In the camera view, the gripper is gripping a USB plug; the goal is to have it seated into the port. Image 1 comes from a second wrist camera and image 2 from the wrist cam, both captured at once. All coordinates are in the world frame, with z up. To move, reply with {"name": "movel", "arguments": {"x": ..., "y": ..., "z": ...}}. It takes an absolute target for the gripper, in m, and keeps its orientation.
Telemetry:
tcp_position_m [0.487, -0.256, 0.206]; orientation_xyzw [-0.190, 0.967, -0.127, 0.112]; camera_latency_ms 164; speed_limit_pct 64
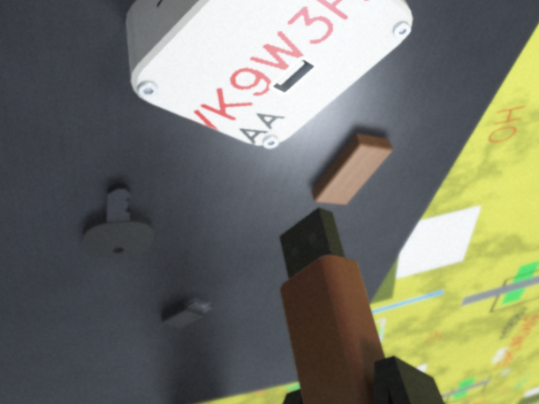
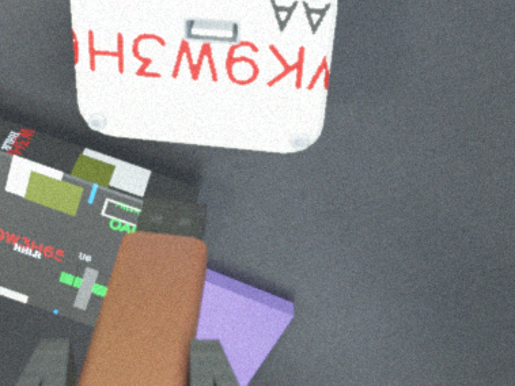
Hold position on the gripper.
{"name": "movel", "arguments": {"x": 0.487, "y": -0.256, "z": 0.206}}
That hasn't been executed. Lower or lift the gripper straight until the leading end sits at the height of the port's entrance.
{"name": "movel", "arguments": {"x": 0.487, "y": -0.256, "z": 0.154}}
